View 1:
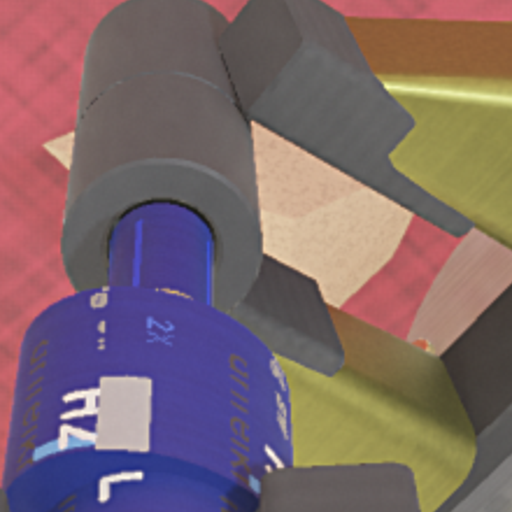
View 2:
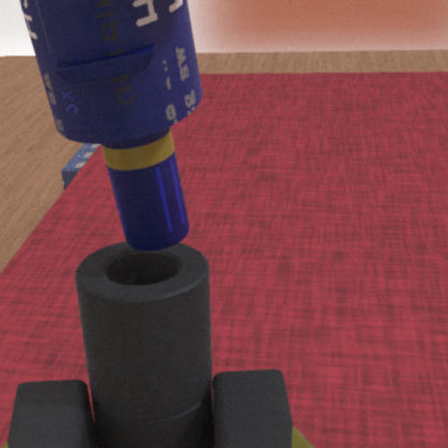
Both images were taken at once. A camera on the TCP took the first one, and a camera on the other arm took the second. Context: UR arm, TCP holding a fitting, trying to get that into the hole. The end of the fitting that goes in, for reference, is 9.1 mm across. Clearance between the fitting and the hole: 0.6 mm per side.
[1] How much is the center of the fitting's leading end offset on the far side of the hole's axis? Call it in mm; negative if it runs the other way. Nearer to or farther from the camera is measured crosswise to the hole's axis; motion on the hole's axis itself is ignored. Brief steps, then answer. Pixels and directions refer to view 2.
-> View 2: tip at x=158, y=234, hole at x=141, y=266
View 1: tip at x=161, y=242, hole at x=161, y=251
Let g be the gap along the axis, d the offset away from view 2's camera, and s the offset to the right in view 2
s ≈ 2.6 mm
In view 2 it looks 4.1 mm out along the axis: 0.9 g + 0.44 d - 0.01 s = 4.1
In view 1 it looks 0.0 mm across the axis (right is positive): -0.84 d + 0.54 s = 0.0
Solving: g = 3.8 mm, d = 1.7 mm
Answer: 1.7
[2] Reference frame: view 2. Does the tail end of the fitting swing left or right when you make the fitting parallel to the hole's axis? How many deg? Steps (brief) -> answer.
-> Tip at x=158, y=234
20 mm back along its center line: x=126, y=93
If it were straight, that would be at x=148, y=87
The difference has a component of 22.6 px left
At about 8.08 px/mm, that's 22.6 / 8.08 = 2.8 mm
Its tail end leans asin(2.8 / 20) = 8° that way, so its tip points right
Answer: right, 8°
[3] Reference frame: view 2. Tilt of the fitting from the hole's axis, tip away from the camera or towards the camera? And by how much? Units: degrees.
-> away, 4°
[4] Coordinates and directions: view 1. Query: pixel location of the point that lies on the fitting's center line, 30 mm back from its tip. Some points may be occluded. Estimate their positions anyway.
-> x=151, y=490
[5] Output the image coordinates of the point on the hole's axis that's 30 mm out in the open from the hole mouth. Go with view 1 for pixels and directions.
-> x=159, y=445
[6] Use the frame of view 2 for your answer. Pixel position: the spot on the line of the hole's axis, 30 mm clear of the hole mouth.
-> x=123, y=39
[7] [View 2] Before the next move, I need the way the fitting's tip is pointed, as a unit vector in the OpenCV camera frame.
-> [0.18, 0.81, 0.56]
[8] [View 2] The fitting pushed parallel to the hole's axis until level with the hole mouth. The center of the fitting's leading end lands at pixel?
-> x=159, y=259
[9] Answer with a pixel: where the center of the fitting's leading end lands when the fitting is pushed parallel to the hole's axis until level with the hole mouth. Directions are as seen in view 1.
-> x=162, y=222
